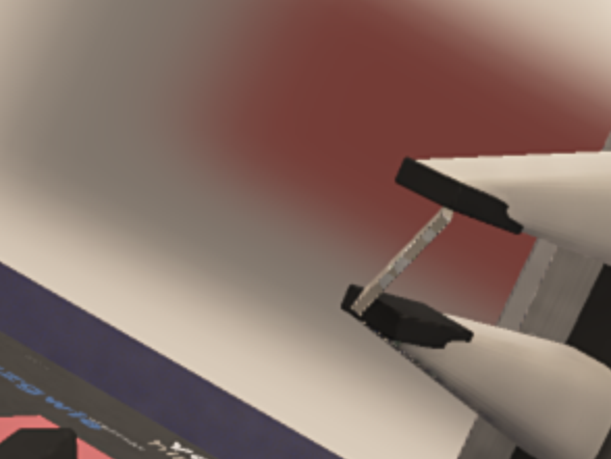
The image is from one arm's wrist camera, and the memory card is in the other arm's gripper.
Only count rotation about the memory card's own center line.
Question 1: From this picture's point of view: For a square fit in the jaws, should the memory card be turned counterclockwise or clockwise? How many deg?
counterclockwise, 20°

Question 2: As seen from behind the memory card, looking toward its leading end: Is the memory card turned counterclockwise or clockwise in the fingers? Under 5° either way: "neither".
counterclockwise

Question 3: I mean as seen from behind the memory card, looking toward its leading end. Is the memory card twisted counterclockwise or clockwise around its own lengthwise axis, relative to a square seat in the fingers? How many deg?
counterclockwise, 20°

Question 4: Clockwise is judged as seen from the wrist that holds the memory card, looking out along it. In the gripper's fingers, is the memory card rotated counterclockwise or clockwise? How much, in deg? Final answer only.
counterclockwise, 20°
